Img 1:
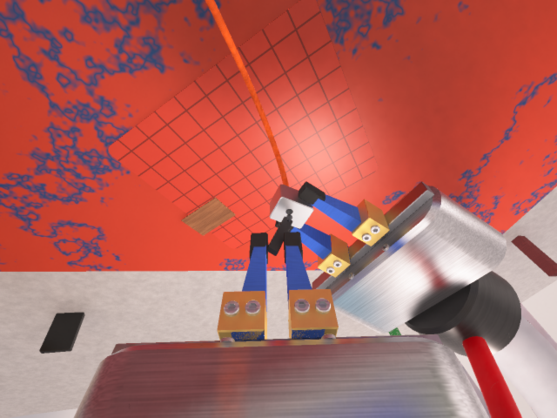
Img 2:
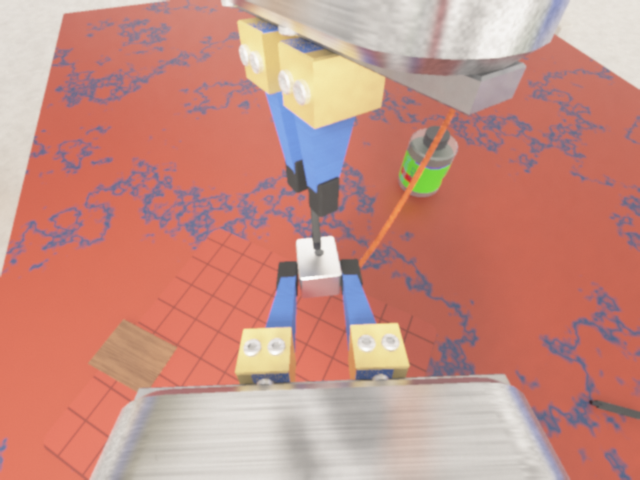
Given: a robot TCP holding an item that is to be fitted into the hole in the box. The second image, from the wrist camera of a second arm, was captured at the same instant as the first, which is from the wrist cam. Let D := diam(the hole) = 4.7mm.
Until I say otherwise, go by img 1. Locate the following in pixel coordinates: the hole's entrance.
[289, 211]

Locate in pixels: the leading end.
[289, 216]

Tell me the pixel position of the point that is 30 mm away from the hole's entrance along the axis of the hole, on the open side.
[292, 244]

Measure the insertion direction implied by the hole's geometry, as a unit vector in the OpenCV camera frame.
[-0.02, -0.60, 0.80]

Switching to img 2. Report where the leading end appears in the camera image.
[317, 247]

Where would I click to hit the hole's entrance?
[319, 252]

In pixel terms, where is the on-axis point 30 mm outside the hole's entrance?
[318, 204]

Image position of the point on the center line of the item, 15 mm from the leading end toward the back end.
[315, 218]

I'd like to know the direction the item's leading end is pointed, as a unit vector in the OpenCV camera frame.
[0.06, 0.88, 0.47]

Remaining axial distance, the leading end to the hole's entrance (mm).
3.9 mm

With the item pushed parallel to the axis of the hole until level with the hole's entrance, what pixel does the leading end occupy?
[317, 253]

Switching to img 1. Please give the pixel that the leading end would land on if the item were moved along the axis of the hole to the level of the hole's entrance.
[289, 213]

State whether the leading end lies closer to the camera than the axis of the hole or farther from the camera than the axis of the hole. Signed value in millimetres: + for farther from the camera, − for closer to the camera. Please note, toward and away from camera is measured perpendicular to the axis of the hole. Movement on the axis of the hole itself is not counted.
1.1

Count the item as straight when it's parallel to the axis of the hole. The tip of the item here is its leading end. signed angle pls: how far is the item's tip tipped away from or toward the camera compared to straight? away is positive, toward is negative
+10°
